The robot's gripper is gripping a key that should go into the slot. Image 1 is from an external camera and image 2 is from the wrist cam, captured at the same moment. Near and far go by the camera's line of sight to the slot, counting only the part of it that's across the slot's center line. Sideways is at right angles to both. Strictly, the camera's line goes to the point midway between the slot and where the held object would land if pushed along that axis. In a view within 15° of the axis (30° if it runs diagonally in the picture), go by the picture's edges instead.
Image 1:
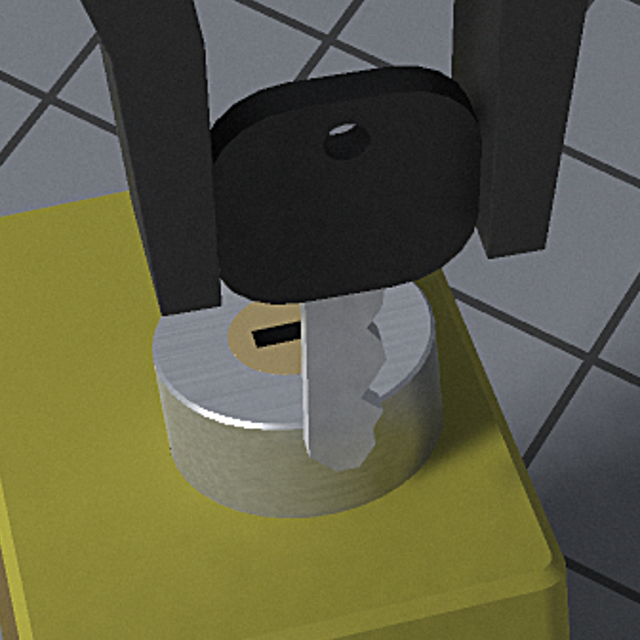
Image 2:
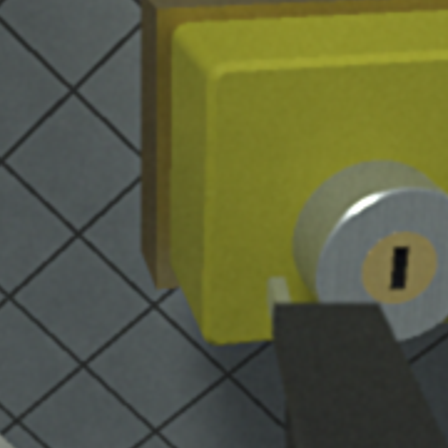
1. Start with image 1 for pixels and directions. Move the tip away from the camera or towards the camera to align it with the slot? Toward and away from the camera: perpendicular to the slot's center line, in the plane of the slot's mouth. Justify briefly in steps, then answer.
Image 1: tip at [345, 460], slot at [293, 331]
Image 2: tip at [273, 287], slot at [399, 268]
Let g be the gap along the axis, d the offset away from image 1's camera, and s the offset to the right in image 1
s ≈ 3.4 mm
In image 1 it looks -12.8 mm out along the axis: 0.77 g + 0.63 d - 0.01 s = -12.8
In image 2 it looks -17.1 mm across the axis (right is positive): 0.66 d - 0.75 s = -17.1
Solving: g = 1.5 mm, d = -22.0 mm
So: away

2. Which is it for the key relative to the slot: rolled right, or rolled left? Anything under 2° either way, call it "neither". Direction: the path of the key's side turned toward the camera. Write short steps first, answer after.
Across its tip, its midline runs from [333, 462] to [356, 458]
Matched to the slot, that would run from [333, 462] to [356, 458]
So it's rolled about 0°
So: neither

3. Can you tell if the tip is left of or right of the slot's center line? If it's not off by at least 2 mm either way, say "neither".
right

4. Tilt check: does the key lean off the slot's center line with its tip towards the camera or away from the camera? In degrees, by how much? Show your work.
If it were straight, the key would be seen about 48° from end-on
It's seen about 38° from end-on
Its tail end leans 48 - 38 = 10° towards the camera, so its tip points away from the camera
So: away, 10°

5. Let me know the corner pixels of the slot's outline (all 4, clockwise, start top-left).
[251, 331], [329, 314], [335, 331], [256, 348]

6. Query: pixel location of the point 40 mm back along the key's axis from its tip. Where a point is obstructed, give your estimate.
[342, 162]

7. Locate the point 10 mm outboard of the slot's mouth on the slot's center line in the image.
[282, 254]

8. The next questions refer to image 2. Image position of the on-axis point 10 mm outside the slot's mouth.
[426, 297]

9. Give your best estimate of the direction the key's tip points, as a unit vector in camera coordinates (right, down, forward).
[0.00, -0.36, 0.93]

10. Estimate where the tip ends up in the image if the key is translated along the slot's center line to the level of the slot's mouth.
[270, 282]

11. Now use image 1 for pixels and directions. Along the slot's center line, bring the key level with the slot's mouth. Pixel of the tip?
[346, 472]

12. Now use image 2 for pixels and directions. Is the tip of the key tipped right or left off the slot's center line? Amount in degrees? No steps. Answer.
right, 10°
